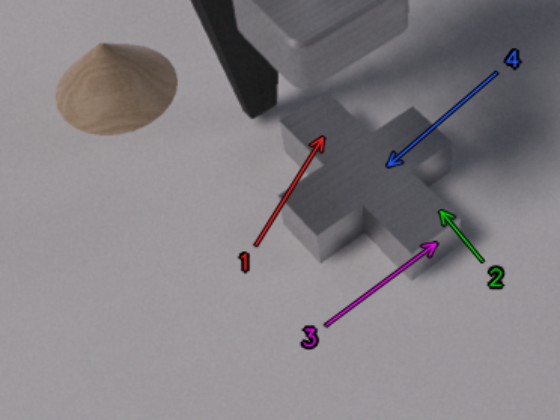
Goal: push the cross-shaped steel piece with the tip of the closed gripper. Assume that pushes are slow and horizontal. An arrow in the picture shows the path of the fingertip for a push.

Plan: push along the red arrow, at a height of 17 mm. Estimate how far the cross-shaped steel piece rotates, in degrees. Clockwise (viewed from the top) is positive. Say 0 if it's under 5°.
40
